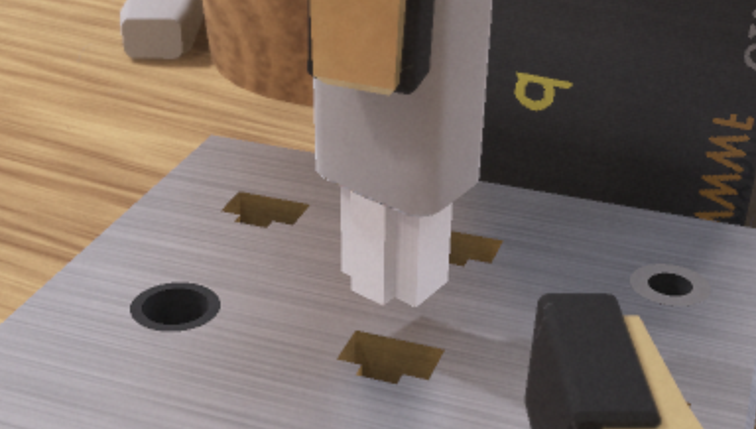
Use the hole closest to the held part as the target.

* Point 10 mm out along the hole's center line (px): (393, 286)
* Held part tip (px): (394, 277)
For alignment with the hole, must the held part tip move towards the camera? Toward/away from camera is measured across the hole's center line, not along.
Yes
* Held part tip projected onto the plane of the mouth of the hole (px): (392, 327)
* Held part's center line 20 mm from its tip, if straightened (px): (399, 130)
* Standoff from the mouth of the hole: 8 mm
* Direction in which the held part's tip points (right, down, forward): [0.02, 0.77, 0.63]
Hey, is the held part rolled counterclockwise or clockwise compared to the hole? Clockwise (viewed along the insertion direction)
Clockwise
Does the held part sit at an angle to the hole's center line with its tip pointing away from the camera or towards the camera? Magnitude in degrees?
Away, 6.0 degrees
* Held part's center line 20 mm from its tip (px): (397, 139)
